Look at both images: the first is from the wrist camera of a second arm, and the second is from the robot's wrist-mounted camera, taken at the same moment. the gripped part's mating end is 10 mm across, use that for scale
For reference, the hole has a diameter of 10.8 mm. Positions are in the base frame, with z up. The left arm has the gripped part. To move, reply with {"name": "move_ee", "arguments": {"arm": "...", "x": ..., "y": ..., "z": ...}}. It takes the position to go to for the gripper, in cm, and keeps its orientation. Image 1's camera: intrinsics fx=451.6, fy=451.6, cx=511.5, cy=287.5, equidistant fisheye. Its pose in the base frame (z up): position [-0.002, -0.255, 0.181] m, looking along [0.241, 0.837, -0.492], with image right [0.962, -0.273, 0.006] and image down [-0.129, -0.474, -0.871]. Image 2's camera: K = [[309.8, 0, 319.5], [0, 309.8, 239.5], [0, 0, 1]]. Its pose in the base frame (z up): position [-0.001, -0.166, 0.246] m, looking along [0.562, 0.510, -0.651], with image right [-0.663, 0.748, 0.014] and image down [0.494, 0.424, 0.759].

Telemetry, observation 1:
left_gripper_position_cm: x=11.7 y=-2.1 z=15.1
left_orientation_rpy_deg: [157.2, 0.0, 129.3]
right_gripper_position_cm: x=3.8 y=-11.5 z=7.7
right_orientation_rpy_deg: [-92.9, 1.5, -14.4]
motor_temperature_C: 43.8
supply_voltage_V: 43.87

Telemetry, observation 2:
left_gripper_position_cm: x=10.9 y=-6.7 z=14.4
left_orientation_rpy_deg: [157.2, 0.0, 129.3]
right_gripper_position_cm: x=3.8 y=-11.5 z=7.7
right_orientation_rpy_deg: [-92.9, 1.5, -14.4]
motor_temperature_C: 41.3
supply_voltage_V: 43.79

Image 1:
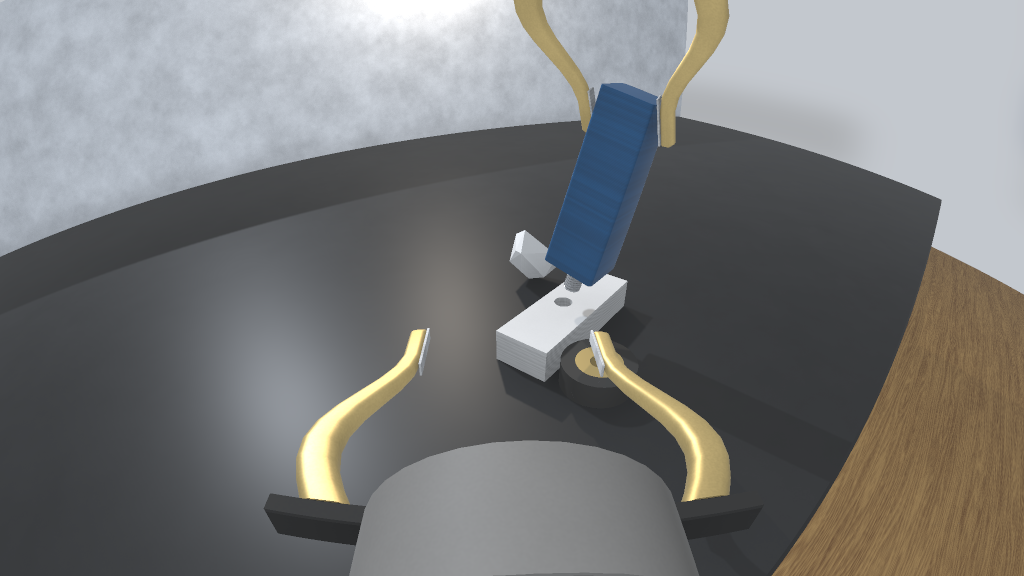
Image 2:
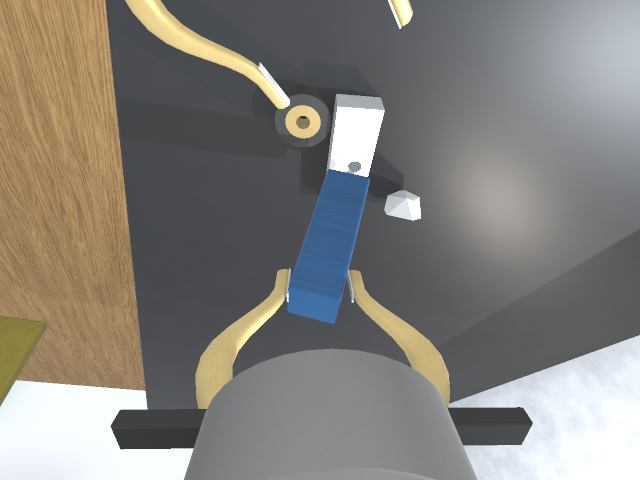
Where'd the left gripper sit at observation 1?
x=11.7 y=-2.1 z=15.1
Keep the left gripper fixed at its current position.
{"name": "move_ee", "arguments": {"arm": "left", "x": 10.9, "y": -6.7, "z": 14.4}}
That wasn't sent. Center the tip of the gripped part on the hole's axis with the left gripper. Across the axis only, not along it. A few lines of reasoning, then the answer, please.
Now at x=10.9 y=-6.7 z=14.4
Move by x=-0.3 y=0.3 z=0.0
x: 10.9 - 0.3 = 10.6
y: -6.7 + 0.3 = -6.4
z: 14.4 + 0.0 = 14.4
Answer: {"name": "move_ee", "arguments": {"arm": "left", "x": 10.6, "y": -6.4, "z": 14.4}}
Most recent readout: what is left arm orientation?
[157.2, 0.0, 129.3]
